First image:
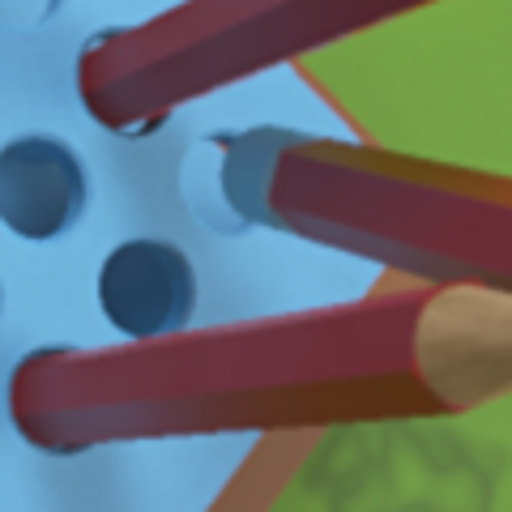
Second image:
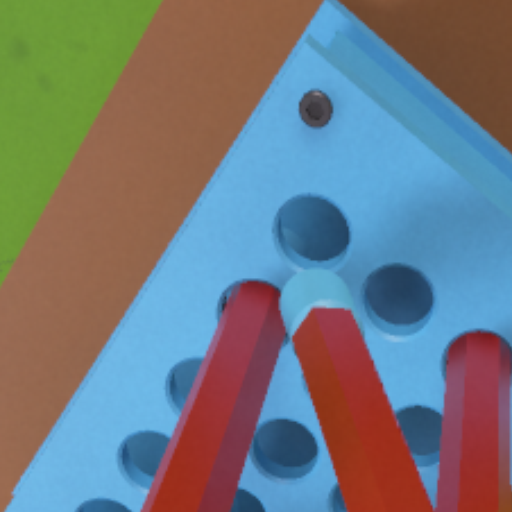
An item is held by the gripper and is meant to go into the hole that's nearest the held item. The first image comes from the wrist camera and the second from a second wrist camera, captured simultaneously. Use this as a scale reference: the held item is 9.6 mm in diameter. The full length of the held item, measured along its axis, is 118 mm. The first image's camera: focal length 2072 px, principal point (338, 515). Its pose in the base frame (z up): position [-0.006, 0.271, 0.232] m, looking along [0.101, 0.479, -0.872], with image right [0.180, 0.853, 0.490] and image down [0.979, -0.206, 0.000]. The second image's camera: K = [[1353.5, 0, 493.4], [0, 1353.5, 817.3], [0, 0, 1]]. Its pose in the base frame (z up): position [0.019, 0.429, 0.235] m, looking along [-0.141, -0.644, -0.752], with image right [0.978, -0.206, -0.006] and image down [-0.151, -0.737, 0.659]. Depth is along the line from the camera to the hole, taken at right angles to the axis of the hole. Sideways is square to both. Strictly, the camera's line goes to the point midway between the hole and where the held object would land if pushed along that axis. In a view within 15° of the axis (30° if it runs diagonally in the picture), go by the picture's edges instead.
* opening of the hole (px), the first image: (229, 182)
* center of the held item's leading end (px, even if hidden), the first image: (262, 173)
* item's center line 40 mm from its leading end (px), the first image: (456, 226)
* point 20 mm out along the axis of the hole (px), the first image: (321, 153)
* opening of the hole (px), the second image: (313, 236)
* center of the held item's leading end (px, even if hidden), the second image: (314, 301)
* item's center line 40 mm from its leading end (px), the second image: (368, 448)
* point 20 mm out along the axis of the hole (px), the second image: (296, 288)
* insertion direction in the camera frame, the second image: [0.01, -0.66, 0.75]
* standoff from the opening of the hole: 14.7 mm
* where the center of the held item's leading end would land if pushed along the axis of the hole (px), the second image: (325, 262)
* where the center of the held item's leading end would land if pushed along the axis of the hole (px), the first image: (197, 193)
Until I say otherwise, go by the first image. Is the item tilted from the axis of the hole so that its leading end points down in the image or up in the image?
up
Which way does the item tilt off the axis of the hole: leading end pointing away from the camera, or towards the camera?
away
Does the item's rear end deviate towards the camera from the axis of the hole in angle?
yes
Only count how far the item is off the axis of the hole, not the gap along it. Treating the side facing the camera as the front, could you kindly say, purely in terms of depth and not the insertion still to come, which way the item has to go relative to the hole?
Toward the back
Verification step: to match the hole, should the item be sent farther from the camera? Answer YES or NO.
YES
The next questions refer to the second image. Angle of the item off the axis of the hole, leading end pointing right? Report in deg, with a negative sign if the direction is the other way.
-14.8
